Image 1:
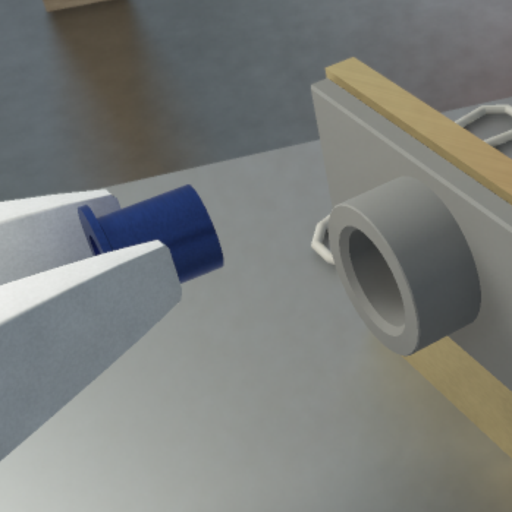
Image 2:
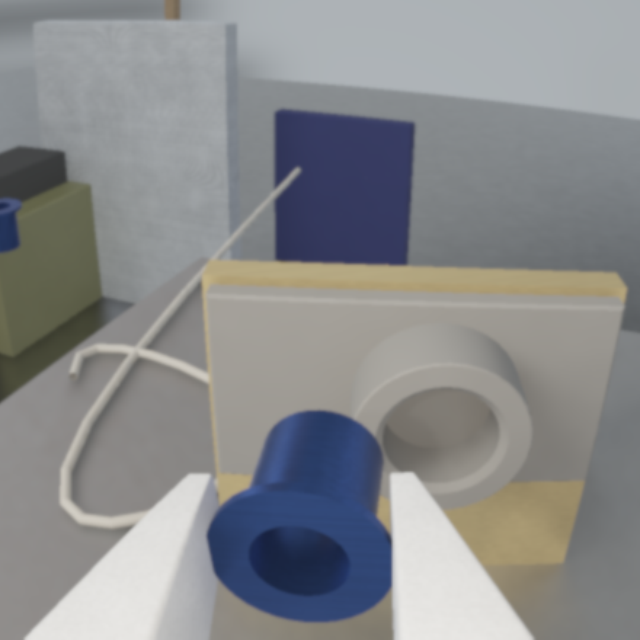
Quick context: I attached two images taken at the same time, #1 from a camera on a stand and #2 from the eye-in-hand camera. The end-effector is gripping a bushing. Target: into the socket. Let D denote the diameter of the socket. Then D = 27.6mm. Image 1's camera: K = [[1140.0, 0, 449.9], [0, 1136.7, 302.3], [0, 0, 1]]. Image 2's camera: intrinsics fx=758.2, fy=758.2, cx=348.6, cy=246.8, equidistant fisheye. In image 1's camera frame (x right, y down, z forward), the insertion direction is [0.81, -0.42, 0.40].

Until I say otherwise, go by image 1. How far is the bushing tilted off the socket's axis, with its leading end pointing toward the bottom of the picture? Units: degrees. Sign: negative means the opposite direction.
3
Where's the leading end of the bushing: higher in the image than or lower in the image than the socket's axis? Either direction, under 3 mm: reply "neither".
Higher
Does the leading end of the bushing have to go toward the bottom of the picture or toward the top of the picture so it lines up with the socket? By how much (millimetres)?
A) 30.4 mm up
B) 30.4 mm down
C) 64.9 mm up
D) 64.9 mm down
B
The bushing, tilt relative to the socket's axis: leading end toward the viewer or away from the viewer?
Toward
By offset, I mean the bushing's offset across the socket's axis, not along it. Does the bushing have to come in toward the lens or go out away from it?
in
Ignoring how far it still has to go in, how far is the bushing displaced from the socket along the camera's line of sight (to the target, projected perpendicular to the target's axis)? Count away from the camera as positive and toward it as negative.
+9.3 mm
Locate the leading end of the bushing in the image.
x=204, y=226
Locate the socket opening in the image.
x=371, y=281
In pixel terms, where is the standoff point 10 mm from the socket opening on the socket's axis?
x=338, y=297
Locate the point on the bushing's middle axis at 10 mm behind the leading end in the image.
x=167, y=240
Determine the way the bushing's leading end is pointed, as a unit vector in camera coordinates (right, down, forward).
[0.86, -0.38, 0.34]
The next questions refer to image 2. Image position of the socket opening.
x=441, y=443
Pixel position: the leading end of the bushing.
x=322, y=459
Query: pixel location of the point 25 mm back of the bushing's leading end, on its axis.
x=300, y=555
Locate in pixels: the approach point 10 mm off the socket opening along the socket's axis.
x=445, y=470
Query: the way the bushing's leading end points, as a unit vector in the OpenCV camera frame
[0.11, -0.38, 0.92]
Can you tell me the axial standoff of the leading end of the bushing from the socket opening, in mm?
30.5 mm
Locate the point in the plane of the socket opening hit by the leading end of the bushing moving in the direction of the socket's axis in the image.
x=330, y=372
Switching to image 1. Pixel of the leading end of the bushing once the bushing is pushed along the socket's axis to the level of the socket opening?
x=309, y=180
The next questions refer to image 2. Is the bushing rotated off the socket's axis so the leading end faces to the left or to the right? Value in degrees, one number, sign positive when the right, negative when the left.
5
